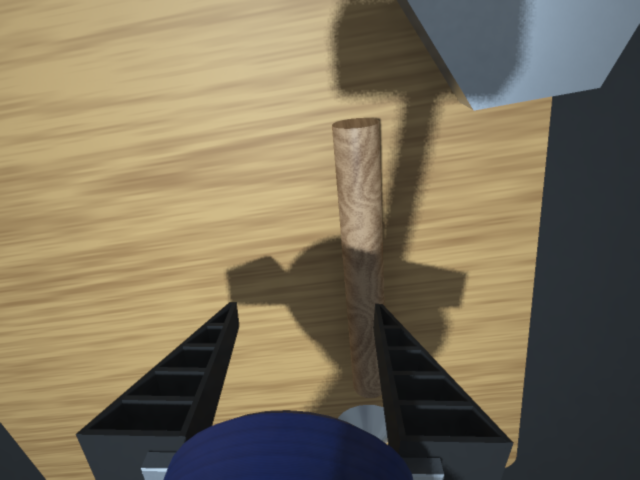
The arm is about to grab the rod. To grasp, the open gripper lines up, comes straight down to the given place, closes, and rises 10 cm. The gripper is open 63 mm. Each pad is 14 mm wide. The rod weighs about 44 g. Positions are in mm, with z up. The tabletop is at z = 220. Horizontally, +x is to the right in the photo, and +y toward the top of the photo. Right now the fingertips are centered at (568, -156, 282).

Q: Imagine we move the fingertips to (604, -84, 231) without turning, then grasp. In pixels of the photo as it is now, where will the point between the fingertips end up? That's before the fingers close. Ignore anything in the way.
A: (380, 133)

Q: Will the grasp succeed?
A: Yes

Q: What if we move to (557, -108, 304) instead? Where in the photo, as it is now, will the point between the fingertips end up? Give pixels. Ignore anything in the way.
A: (267, 248)

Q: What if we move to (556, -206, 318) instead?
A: (276, 457)

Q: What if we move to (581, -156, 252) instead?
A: (332, 279)

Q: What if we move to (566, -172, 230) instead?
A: (307, 282)
